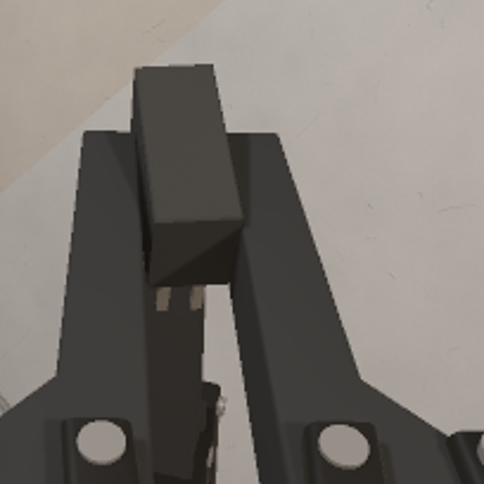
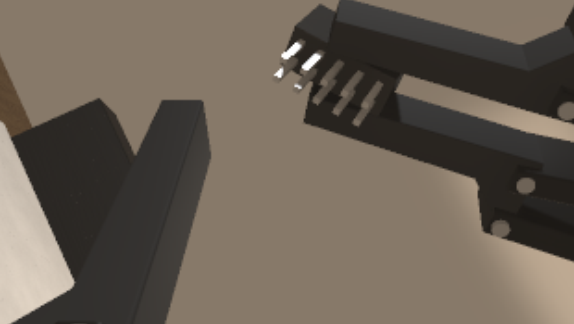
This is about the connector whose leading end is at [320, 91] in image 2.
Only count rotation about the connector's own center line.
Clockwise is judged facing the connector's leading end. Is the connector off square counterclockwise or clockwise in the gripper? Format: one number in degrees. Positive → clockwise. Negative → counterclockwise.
4.5
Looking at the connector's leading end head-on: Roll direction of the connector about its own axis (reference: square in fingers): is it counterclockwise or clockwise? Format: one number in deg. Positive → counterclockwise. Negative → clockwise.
-4.5
